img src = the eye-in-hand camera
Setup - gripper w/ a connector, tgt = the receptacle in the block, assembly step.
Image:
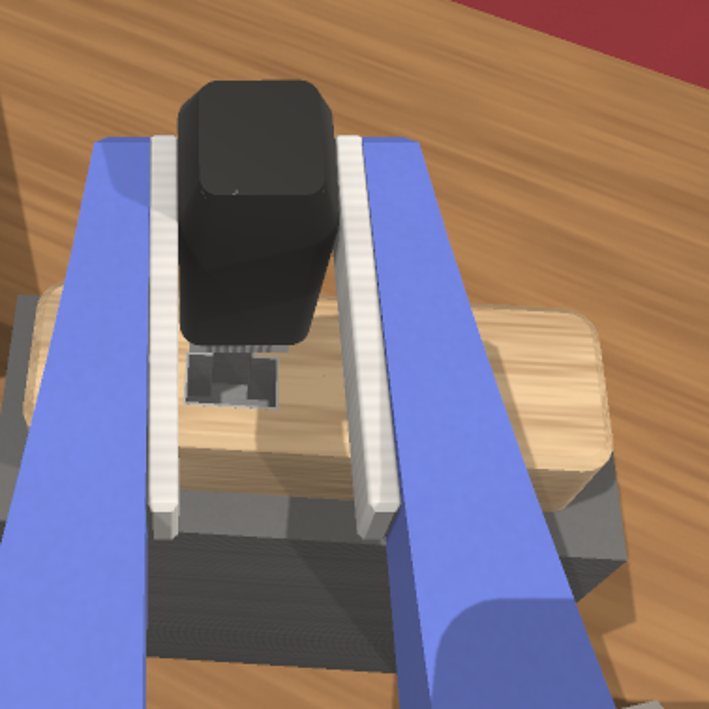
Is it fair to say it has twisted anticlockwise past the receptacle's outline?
Yes
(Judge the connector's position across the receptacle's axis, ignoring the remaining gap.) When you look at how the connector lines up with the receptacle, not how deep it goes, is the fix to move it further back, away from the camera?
Yes
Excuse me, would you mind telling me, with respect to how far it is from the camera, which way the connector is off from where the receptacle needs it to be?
Too near the camera
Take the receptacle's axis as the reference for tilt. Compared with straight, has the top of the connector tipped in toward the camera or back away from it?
It has tipped 6 degrees in toward the camera.
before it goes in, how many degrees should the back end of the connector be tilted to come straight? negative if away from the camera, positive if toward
-6°
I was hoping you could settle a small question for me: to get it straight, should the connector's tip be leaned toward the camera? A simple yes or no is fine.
Yes
